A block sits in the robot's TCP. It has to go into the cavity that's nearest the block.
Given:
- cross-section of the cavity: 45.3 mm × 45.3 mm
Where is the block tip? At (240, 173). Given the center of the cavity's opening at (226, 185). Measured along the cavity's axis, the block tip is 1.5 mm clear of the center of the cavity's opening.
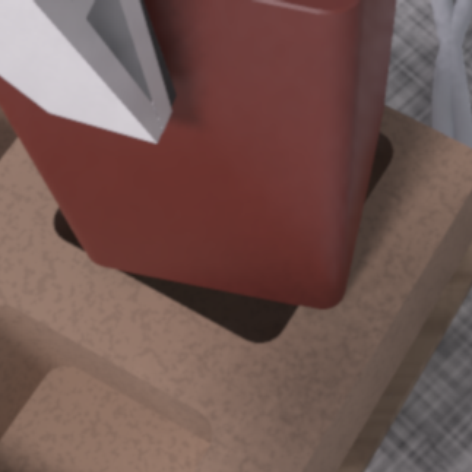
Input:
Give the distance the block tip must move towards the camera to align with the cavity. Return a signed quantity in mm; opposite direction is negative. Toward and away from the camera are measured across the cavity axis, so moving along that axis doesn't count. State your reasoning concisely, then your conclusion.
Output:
Tip at (240, 173), cavity at (226, 185)
Gap along the axis ≈ 1.5 mm
Pushed straight in, it lands at (242, 178)
Its miss has a component of 2.7 px farther from the camera
Scale that way ≈ 5.1 px/mm
Offset = 2.7 / 5.1 = 0.5 mm
=> 0.5
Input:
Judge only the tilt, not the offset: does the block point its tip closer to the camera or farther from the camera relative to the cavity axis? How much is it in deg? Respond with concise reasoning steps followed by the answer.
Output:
Tip at (240, 173)
30 mm back along its center line: (223, 65)
If it were straight, that would be at (210, 63)
The difference has a component of 4.6 px closer to the camera
At about 6.07 px/mm, that's 4.6 / 6.07 = 0.8 mm
Its tail end leans asin(0.8 / 30) = 2° that way, so its tip points farther from the camera
=> farther, 2 degrees
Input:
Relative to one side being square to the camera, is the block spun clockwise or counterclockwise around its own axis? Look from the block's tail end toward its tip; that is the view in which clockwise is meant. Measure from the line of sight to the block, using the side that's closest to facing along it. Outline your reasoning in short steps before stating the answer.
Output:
Across its tip, its midline runs from (115, 148) to (365, 198)
Square to the camera, that would run from (111, 190) to (365, 157)
So it's rolled about 21° clockwise
=> clockwise
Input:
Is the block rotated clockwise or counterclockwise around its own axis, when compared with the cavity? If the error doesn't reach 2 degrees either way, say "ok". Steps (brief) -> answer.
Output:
Across its tip, its midline runs from (115, 148) to (365, 198)
Matched to the cavity, that would run from (133, 114) to (350, 234)
So it's rolled about 19° counterclockwise
=> counterclockwise
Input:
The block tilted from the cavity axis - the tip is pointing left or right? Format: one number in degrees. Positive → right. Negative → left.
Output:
-3
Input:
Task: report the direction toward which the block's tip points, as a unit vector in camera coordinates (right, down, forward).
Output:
[-0.08, 0.27, 0.96]
